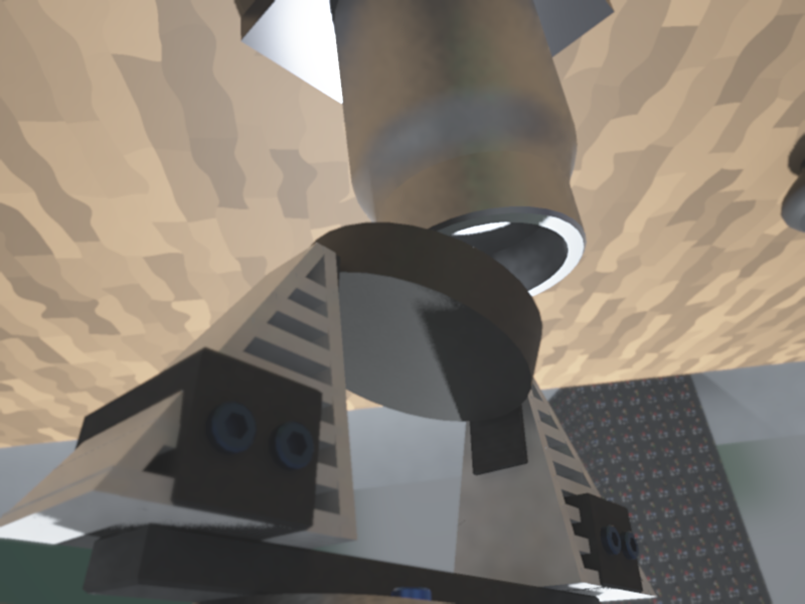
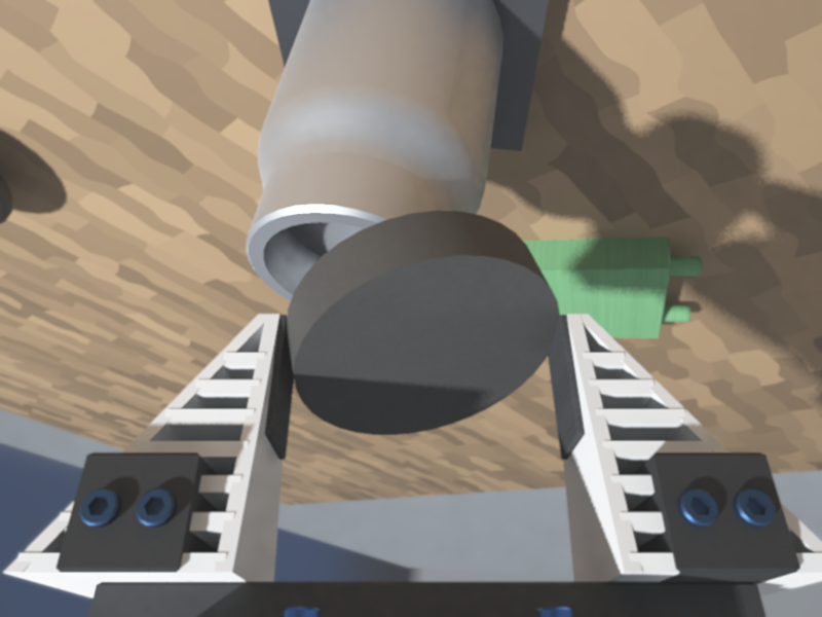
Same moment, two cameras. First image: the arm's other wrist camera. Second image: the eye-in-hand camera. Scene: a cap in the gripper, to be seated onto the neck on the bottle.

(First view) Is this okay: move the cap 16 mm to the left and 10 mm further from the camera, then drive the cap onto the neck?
Not yet. That move goes the wrong way. Swing the cap's rear end 23° to the right and 13° further from the camera, pivoting on its leading end. Shift the cap 16 mm to the right and 10 mm further from the camera. Then guide it straight on.
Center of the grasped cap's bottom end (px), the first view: (417, 309)
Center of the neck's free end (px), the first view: (485, 269)
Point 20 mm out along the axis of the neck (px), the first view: (502, 350)
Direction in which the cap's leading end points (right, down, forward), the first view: [0.30, -0.79, 0.54]
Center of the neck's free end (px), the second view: (347, 275)
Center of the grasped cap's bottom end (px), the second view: (415, 312)
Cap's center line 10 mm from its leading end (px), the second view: (428, 350)
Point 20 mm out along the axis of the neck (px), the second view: (327, 355)
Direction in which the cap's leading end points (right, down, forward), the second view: [-0.24, -0.72, 0.65]
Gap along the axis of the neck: 11 mm
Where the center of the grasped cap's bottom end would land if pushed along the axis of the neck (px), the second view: (423, 266)
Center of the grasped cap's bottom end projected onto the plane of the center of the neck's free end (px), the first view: (410, 262)
